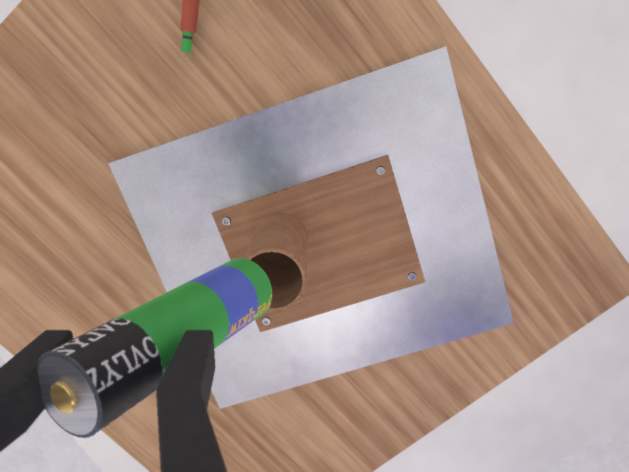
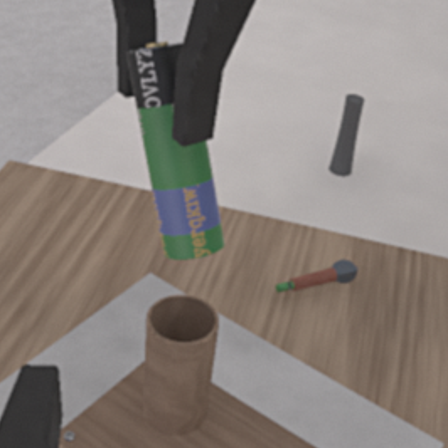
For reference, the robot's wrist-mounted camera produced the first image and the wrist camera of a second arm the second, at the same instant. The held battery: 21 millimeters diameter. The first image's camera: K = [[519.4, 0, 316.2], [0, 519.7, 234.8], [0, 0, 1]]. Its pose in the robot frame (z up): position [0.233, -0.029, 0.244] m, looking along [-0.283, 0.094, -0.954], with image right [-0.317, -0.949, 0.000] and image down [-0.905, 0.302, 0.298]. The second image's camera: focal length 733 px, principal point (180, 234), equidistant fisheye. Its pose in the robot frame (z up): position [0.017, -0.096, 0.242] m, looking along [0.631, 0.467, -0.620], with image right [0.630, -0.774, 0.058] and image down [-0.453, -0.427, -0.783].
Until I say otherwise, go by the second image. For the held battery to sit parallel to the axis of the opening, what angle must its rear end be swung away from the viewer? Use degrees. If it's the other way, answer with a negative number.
-22.4
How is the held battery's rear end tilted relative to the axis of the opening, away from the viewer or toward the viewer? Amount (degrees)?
22.4 deg away
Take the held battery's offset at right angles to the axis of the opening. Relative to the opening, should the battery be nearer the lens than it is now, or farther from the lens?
Nearer
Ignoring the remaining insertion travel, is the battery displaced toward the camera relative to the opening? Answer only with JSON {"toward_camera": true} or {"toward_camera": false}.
{"toward_camera": false}
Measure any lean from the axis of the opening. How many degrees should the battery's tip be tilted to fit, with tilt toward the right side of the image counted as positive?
-14.6°
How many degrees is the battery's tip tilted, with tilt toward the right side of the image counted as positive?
14.6°
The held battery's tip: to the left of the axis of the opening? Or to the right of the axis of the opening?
right
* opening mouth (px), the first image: (272, 280)
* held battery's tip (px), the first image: (246, 287)
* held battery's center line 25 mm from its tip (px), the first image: (198, 316)
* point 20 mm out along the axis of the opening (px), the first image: (267, 302)
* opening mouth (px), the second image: (182, 318)
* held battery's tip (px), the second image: (194, 250)
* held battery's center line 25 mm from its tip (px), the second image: (181, 179)
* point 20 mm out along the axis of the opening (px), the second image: (186, 276)
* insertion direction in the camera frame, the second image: [-0.06, 0.78, 0.62]
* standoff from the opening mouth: 23.8 mm
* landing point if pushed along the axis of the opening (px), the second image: (189, 300)
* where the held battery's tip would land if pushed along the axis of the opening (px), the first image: (254, 262)
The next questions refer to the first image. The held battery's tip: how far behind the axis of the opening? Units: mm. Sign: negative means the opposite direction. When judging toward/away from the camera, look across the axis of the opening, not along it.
-5.2
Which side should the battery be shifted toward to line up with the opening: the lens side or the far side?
the far side
